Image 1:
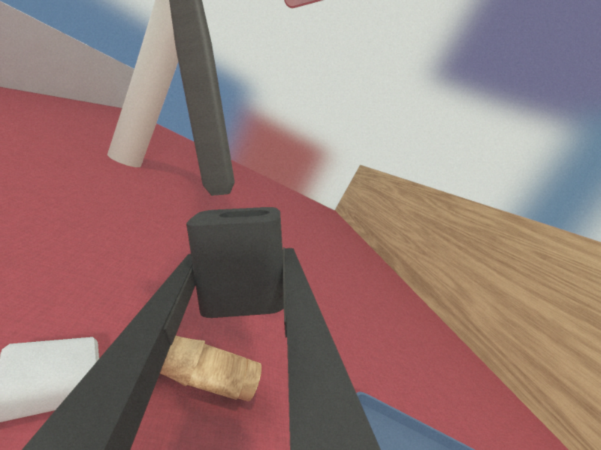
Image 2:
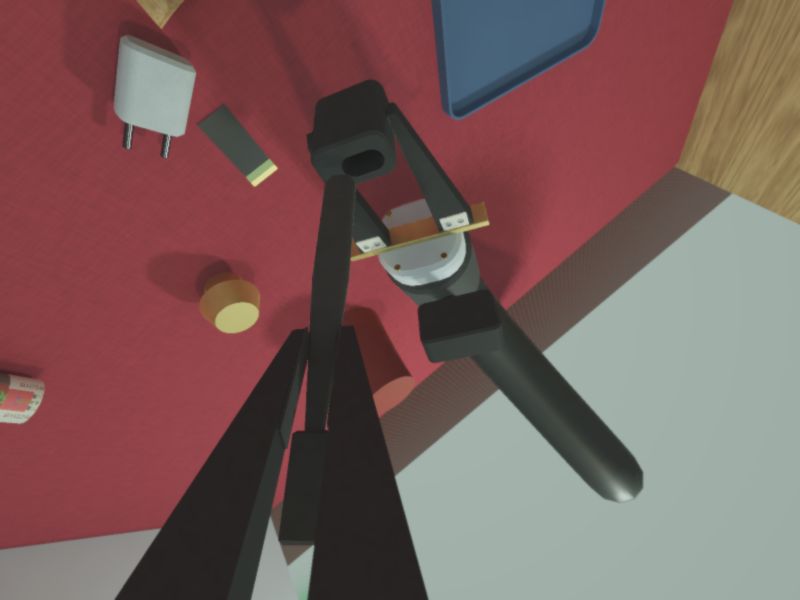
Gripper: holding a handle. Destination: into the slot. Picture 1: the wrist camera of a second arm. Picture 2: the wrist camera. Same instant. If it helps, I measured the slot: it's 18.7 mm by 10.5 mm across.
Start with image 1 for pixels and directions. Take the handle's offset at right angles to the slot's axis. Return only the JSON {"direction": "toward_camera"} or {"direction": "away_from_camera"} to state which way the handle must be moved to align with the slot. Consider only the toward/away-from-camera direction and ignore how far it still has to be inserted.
{"direction": "toward_camera"}
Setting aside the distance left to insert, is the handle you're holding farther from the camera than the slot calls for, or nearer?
Farther
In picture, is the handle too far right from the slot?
No
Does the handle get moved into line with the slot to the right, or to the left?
right
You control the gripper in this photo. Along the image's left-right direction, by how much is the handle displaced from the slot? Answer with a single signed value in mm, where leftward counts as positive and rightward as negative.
+8.0 mm
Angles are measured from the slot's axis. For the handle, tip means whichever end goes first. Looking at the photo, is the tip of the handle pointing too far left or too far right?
It's pointing too far right.
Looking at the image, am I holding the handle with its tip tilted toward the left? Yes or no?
No
